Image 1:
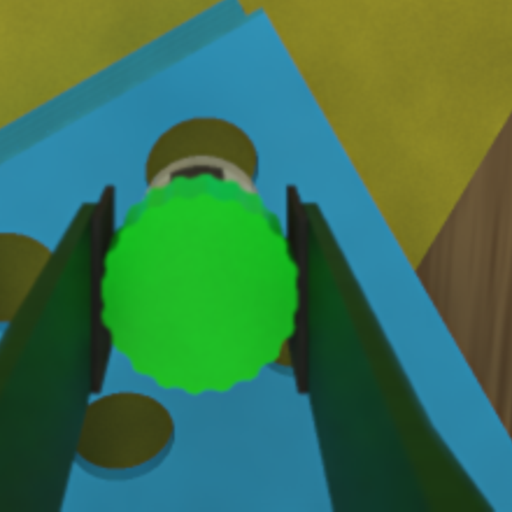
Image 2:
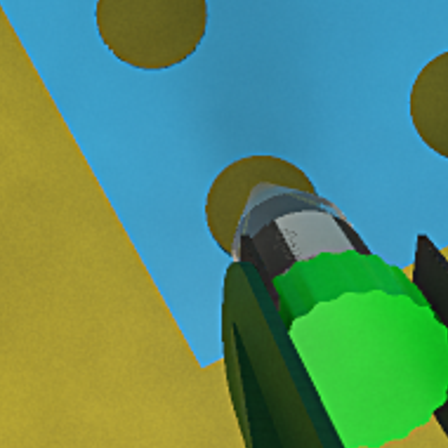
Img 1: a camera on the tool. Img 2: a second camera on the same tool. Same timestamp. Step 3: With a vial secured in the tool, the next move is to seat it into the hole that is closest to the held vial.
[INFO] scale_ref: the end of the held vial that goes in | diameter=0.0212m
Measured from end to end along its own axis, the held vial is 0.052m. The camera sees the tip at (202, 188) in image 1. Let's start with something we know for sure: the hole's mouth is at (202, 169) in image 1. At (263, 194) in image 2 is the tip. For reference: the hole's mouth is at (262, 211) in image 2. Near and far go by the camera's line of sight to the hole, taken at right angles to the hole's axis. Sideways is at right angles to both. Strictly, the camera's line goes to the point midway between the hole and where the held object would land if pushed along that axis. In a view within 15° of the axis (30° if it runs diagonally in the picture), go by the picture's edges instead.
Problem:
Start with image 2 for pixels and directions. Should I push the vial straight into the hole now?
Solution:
No. Swing the vial's tail end 16° to the near side, pivoting on its tip. Shift the vial 1.8 mm left and 2.9 mm to the far side. Then slide it straight in.
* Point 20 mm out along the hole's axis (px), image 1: (216, 226)
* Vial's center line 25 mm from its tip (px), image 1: (201, 229)
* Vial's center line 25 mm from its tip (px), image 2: (302, 265)
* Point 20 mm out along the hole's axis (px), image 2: (279, 240)
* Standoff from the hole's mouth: 0.9 mm
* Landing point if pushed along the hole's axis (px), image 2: (263, 193)
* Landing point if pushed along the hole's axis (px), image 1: (202, 185)
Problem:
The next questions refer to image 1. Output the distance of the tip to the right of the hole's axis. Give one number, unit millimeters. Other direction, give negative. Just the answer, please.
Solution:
-0.8
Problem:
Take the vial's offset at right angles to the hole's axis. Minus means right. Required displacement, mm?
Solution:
-0.8 mm
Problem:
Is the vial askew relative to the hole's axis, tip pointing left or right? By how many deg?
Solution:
4° right
